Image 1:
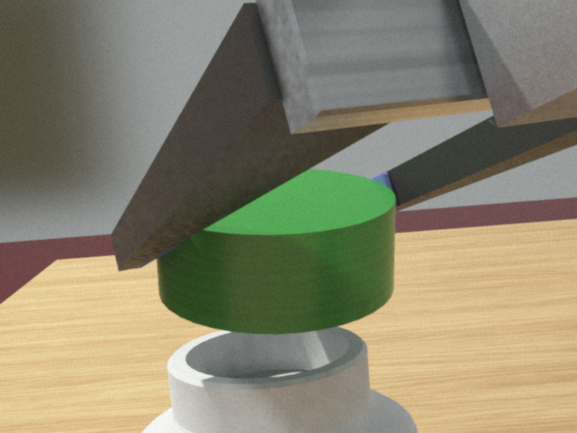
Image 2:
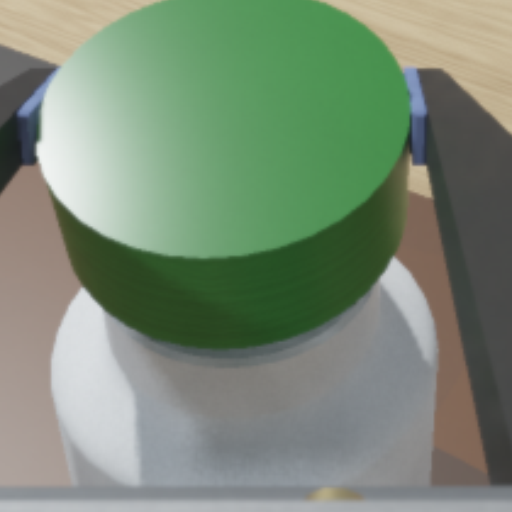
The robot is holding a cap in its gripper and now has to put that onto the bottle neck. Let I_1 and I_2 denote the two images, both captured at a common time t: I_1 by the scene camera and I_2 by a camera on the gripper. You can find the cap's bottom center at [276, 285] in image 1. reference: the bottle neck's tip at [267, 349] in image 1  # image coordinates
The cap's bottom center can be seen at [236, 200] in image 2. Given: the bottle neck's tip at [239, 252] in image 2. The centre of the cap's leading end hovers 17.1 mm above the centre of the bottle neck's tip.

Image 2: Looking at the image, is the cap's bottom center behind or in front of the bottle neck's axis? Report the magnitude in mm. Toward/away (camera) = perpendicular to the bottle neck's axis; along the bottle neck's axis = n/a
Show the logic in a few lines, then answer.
Image 2: bottom at [236, 200], bottle neck at [239, 252]
Image 1: bottom at [276, 285], bottle neck at [267, 349]
Let g be the gap along the axis, d the offset away from image 2's camera, and s the offset to the right in image 2
s ≈ 0.2 mm
In image 2 it looks 8.2 mm out along the axis: 0.72 g + 0.7 d = 8.2
In image 1 it looks 14.9 mm out along the axis: 0.95 g + 0.25 d + 0.18 s = 14.9
Solving: g = 17.2 mm, d = -6.0 mm
=> 6.0 mm in front
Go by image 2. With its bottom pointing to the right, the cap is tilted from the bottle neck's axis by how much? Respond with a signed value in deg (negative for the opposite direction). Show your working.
Bottom at [236, 200]
20 mm back along its center line: [225, 115]
If it were straight, that would be at [229, 102]
The difference has a component of 4.8 px to the left
At about 6.6 px/mm, that's 4.8 / 6.6 = 0.7 mm
Its tail end leans asin(0.7 / 20) = 2° that way, so its bottom points to the right
=> 2
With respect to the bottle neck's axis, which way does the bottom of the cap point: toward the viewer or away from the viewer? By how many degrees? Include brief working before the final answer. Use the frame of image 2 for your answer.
If it were straight, the cap would be seen about 48° from end-on
It's seen about 40° from end-on
Its tail end leans 48 - 40 = 8° toward the viewer, so its bottom points away from the viewer
=> 8° away
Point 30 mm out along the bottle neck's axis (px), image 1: [256, 230]
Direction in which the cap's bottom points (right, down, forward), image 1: [0.02, 0.96, 0.29]
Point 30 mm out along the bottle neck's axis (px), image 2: [229, 116]
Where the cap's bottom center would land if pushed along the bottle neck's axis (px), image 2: [242, 276]
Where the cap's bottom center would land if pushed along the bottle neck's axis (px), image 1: [282, 354]
